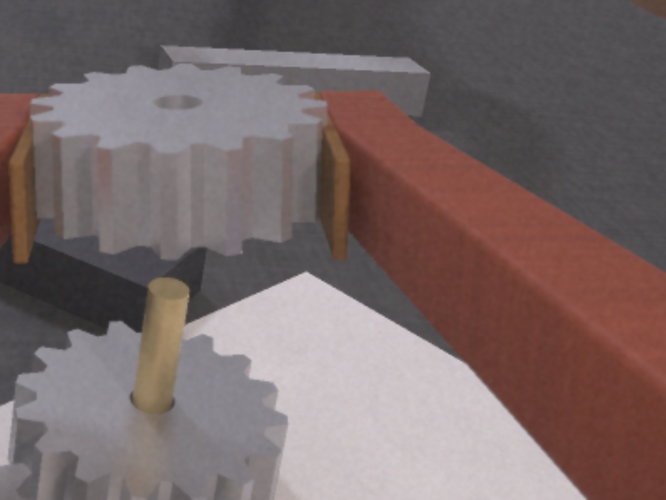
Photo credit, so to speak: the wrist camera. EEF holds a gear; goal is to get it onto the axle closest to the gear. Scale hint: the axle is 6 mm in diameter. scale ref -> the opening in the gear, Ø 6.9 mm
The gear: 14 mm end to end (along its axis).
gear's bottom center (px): (178, 194)
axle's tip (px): (169, 288)
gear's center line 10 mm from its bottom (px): (178, 127)
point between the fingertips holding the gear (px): (179, 134)
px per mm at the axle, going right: 6.9
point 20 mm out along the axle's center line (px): (187, 162)
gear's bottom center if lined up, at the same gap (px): (182, 195)
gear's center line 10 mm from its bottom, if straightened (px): (188, 129)
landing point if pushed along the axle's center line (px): (164, 287)
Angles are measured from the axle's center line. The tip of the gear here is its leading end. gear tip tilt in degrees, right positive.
8
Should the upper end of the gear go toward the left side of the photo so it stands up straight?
No
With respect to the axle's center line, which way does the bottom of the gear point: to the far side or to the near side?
near side
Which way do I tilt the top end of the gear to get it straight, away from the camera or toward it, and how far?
Toward the camera, 3 degrees
